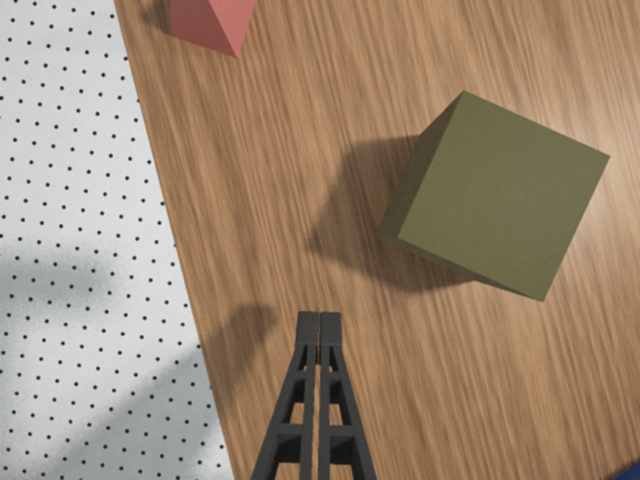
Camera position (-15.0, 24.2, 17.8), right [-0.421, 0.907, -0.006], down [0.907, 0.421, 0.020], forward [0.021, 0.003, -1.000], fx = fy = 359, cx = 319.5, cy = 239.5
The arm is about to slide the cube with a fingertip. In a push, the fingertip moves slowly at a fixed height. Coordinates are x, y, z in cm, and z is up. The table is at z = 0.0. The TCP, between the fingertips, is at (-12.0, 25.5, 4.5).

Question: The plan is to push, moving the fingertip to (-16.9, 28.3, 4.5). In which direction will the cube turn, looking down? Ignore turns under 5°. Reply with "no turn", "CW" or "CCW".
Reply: no turn
